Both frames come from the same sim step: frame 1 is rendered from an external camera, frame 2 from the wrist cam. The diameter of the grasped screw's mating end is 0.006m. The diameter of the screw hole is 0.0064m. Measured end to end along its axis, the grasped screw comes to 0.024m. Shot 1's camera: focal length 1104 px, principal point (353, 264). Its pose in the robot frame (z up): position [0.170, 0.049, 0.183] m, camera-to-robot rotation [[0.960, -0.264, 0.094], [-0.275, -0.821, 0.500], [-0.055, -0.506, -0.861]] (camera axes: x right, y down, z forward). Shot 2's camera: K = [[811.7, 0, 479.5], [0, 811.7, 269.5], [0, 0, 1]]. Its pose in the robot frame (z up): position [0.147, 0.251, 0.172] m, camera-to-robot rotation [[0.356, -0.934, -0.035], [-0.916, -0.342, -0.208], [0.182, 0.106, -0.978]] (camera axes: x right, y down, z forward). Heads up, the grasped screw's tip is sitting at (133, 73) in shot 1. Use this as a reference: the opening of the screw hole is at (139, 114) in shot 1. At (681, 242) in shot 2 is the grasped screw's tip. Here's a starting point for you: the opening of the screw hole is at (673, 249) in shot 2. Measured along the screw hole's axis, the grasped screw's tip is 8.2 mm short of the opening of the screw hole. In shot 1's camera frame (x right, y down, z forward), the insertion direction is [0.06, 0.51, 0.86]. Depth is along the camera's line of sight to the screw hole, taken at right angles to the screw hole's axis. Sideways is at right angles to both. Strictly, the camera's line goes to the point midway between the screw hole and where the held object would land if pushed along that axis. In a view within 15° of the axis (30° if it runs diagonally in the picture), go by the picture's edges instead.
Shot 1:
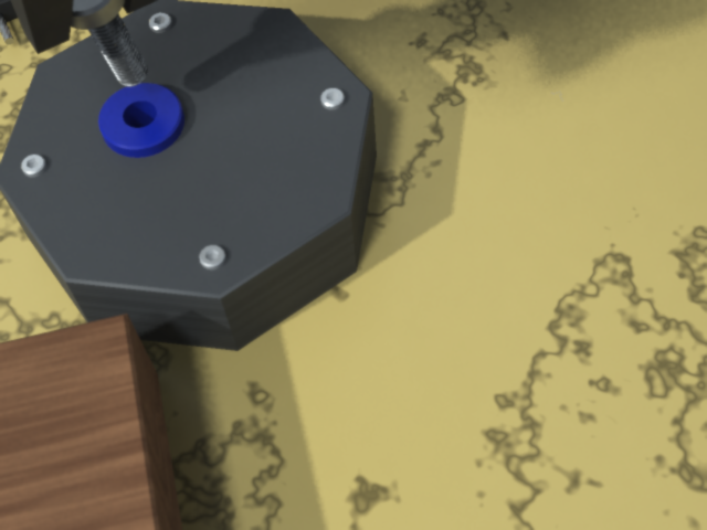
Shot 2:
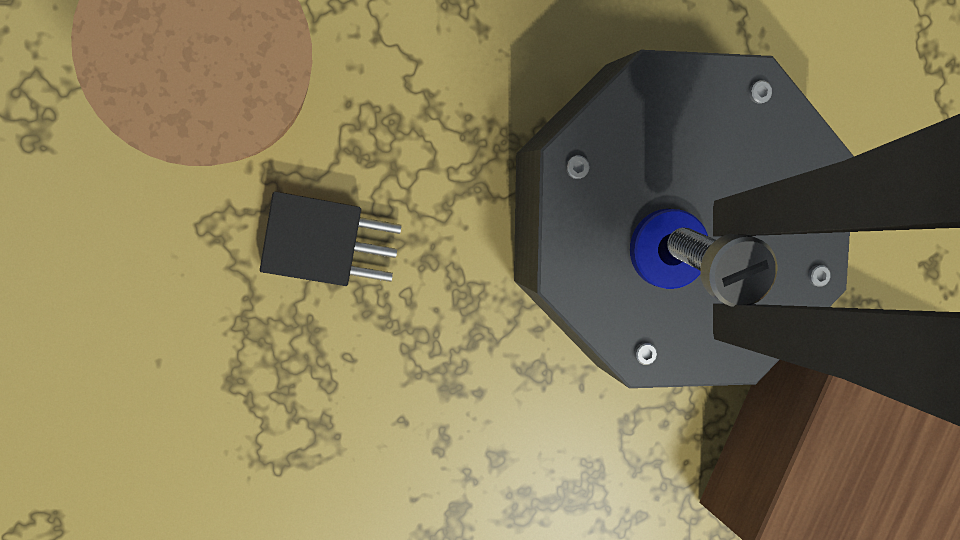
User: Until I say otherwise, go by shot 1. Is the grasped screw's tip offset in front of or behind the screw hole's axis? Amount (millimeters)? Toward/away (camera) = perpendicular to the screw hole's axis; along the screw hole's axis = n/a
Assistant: behind, 2.5 mm
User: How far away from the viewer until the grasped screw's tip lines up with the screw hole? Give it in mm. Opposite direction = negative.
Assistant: -2.5
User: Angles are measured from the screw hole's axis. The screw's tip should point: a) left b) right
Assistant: a
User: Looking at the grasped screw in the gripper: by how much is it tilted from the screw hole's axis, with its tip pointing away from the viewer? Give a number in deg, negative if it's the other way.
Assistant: 1.8
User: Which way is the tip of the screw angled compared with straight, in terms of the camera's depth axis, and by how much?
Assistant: Away from the camera, 1.8°
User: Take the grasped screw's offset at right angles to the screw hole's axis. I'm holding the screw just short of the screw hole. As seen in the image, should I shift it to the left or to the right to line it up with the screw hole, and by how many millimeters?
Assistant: To the left, 1.3 mm
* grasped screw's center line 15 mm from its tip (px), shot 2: (719, 260)
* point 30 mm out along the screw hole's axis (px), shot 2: (752, 264)
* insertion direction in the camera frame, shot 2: [-0.18, -0.11, 0.98]
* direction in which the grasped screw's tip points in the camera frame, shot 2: [-0.18, -0.23, 0.96]
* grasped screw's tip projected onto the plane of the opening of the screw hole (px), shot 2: (663, 239)
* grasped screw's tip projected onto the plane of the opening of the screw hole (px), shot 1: (142, 102)
